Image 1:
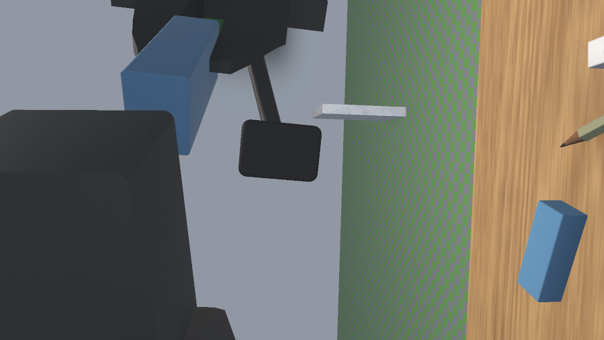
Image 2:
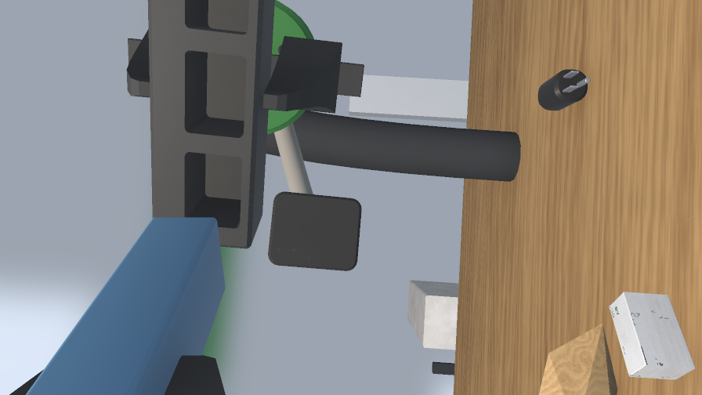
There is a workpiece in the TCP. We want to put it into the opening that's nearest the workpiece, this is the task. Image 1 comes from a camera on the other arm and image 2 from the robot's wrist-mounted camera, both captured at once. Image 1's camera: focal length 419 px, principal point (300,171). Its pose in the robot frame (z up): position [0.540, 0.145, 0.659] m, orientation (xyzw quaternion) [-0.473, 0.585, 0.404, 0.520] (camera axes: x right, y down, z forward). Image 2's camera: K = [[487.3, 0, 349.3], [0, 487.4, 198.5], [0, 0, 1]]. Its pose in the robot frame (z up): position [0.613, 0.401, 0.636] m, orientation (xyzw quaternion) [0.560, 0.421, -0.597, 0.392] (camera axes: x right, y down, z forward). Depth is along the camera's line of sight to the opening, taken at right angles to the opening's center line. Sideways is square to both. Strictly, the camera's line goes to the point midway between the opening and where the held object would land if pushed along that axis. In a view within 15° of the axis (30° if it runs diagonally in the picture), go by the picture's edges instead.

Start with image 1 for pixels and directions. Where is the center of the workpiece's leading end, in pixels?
(156,116)

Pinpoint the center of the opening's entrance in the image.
(126,195)

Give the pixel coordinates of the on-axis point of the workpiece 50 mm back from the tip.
(189,60)

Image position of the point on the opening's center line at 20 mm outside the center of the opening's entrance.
(150,159)

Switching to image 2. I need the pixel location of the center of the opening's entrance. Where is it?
(212,191)

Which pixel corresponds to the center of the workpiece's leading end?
(190,254)

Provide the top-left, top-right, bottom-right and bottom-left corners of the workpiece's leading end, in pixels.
(153,218), (215,218), (224,288), (167,288)

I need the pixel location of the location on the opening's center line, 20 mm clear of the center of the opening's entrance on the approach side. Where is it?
(197,212)

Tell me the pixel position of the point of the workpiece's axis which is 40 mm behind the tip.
(139,355)

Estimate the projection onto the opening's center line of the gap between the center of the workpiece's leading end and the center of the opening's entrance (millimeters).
29.3 mm

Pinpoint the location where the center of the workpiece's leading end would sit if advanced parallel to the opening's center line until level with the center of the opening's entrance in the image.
(213,217)

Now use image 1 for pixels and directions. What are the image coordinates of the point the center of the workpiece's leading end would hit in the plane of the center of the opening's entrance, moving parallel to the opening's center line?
(120,158)

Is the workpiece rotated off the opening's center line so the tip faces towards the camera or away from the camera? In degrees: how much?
away, 5.3°

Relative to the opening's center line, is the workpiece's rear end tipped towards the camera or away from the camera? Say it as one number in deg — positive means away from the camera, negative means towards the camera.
-5.3

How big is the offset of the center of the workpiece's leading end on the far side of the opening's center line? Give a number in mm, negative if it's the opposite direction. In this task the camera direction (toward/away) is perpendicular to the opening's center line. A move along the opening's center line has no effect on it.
-7.5

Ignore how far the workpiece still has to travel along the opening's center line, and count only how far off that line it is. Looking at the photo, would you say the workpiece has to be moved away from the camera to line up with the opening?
Yes

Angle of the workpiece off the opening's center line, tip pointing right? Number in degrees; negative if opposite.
4.5

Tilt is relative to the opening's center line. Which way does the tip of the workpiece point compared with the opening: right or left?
Right

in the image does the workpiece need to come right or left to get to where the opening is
right

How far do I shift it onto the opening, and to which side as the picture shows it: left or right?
5.7 mm to the right

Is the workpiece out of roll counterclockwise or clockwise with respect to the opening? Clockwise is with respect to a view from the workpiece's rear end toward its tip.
counterclockwise

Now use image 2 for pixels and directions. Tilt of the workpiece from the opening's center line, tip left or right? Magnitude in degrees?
right, 0.8°

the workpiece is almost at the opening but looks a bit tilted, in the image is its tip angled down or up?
its tip is angled up.

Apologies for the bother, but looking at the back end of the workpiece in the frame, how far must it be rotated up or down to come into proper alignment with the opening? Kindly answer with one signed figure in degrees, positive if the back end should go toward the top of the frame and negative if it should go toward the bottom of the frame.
+6.9°
